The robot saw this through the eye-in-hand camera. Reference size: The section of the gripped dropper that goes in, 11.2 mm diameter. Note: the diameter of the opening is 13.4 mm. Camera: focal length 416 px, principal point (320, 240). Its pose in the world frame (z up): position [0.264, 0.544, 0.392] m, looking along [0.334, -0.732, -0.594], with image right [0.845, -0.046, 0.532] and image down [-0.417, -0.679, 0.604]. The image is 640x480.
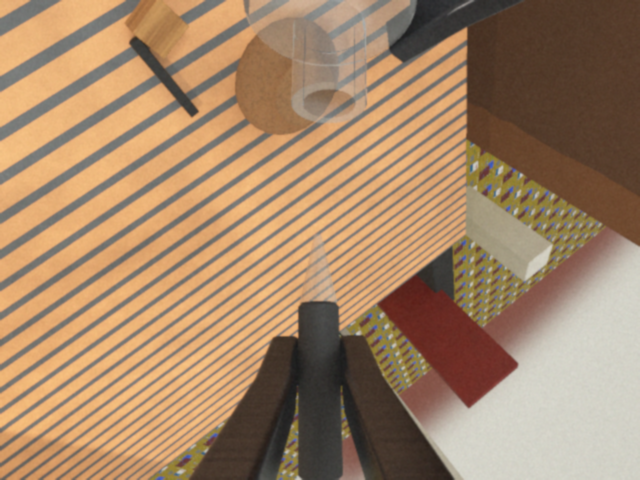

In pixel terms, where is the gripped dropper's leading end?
(317, 234)
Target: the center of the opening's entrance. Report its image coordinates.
(329, 104)
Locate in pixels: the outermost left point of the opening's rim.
(302, 104)
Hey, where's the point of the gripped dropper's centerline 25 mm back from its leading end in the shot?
(318, 315)
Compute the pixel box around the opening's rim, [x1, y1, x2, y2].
[302, 89, 355, 117]
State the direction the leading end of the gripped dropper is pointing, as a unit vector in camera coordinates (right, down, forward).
[-0.01, -0.96, 0.26]
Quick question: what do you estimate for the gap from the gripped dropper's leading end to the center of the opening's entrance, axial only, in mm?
26.4
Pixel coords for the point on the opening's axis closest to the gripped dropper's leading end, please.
(328, 203)
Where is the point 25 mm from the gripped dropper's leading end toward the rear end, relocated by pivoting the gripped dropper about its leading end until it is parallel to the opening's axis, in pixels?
(316, 316)
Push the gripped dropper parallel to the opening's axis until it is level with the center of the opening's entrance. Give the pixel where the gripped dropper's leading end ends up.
(318, 156)
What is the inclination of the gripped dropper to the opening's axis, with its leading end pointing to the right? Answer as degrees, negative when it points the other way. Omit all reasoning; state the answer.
-1
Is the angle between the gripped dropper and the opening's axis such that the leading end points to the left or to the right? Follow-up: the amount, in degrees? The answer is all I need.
1° left
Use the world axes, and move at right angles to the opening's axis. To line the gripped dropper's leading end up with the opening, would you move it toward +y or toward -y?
+y
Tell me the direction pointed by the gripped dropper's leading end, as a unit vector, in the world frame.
[0.48, 0.46, -0.75]
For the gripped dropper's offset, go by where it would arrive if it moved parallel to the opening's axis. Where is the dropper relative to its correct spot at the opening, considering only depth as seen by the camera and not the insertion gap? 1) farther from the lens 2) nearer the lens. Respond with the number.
1
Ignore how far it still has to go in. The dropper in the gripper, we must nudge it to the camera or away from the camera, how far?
To the camera, 31.2 mm.
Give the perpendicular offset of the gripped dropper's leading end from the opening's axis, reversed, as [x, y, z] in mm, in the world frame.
[-4.9, 26.9, 15.3]
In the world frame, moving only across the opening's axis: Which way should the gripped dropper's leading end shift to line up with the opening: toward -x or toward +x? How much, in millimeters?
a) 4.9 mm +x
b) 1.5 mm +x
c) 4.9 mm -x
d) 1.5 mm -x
c
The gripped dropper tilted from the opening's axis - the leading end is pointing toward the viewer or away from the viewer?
Away
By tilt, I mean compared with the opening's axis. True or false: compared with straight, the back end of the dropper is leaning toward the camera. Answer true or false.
true
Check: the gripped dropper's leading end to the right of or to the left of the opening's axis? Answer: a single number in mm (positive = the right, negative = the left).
-2.8
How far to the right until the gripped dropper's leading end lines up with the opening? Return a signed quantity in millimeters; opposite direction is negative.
2.8
